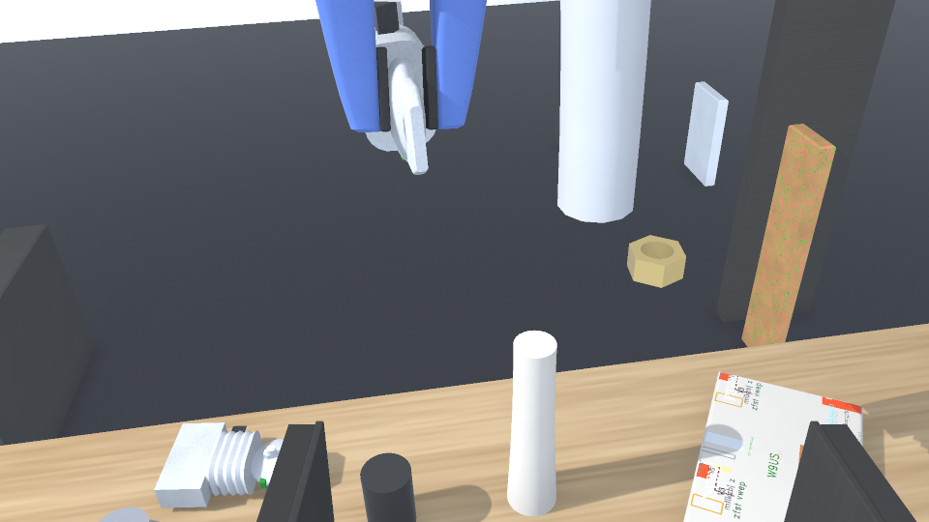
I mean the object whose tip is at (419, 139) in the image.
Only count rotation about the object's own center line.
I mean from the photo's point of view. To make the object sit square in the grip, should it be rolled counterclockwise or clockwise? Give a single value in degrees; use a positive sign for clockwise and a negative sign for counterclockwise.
7.0
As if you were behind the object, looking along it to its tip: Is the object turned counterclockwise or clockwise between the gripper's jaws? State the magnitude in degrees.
7.0 deg clockwise
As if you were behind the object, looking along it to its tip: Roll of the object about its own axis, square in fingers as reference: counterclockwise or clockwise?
clockwise
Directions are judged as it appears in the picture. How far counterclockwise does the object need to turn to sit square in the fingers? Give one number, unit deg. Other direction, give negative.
-7.0
